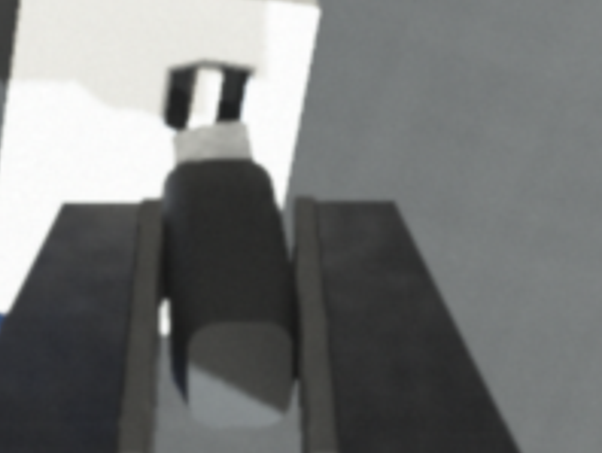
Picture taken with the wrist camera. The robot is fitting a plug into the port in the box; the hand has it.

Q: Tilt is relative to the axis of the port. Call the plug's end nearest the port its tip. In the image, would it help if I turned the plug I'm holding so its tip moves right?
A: Yes

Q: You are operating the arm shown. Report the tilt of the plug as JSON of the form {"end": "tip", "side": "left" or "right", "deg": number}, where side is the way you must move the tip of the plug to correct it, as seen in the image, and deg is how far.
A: {"end": "tip", "side": "right", "deg": 3.0}

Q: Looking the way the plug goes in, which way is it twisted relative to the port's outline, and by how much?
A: Counterclockwise, 9.2°

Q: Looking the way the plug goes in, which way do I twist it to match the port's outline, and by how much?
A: Clockwise, 9.2°

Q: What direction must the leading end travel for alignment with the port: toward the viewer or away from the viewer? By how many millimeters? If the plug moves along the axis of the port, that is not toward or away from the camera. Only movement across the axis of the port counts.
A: 1.0 mm toward

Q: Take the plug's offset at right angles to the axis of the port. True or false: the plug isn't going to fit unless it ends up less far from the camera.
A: True

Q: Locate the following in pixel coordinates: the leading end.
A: (209, 160)

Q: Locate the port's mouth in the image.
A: (205, 103)

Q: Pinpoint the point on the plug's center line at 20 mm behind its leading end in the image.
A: (223, 257)

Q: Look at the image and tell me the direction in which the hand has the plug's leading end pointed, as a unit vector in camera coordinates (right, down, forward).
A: [-0.07, -0.39, 0.92]

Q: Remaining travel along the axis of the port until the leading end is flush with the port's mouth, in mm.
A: 11.7 mm

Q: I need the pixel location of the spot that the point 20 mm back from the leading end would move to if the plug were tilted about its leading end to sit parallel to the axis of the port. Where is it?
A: (211, 256)

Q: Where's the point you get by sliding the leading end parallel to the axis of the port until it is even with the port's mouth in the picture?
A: (208, 112)
